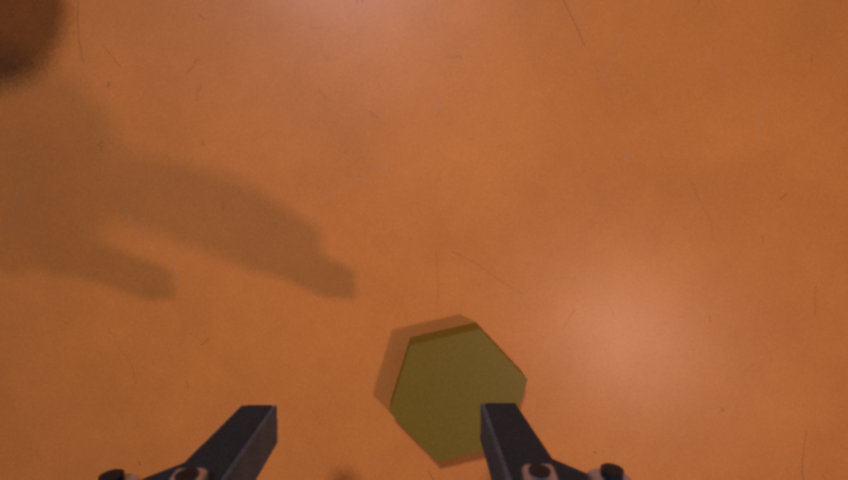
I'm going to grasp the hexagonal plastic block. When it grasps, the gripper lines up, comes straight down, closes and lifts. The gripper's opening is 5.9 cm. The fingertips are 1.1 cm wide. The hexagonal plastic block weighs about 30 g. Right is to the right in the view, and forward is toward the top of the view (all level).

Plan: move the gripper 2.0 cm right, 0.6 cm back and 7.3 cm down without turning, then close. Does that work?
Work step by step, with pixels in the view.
Open fingertips: [369, 362] and [501, 361]
Their height above the table: 1.0 cm
Way in: a finger hits the hexagonal plastic block at [505, 356].
Answer: No
